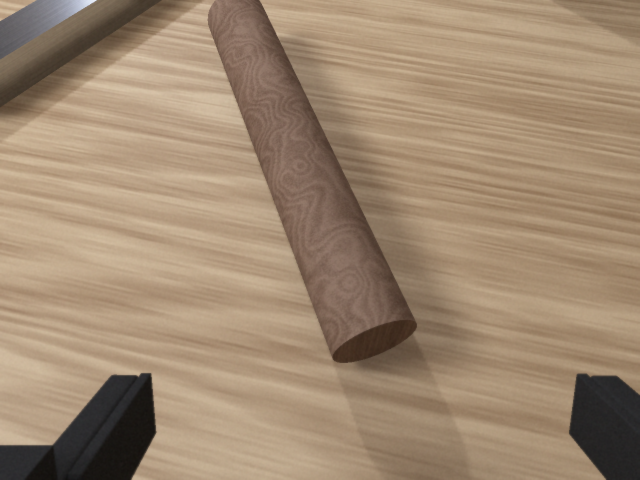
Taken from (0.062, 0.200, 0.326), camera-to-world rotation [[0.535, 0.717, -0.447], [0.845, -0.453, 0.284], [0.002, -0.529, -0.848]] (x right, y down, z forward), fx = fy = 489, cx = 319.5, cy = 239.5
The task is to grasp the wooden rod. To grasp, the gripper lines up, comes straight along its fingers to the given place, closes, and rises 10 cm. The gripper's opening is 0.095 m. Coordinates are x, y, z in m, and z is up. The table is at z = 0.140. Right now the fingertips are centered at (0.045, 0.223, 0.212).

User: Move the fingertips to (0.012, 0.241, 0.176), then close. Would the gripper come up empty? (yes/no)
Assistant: yes

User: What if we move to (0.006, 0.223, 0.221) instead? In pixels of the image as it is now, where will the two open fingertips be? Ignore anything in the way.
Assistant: (84, 259) and (470, 260)

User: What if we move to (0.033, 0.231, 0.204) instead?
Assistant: (173, 355) and (543, 356)

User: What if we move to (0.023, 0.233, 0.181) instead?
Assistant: (185, 349) and (495, 350)

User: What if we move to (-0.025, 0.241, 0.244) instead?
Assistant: (77, 86) and (463, 87)

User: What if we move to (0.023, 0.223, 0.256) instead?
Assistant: (32, 229) and (587, 230)
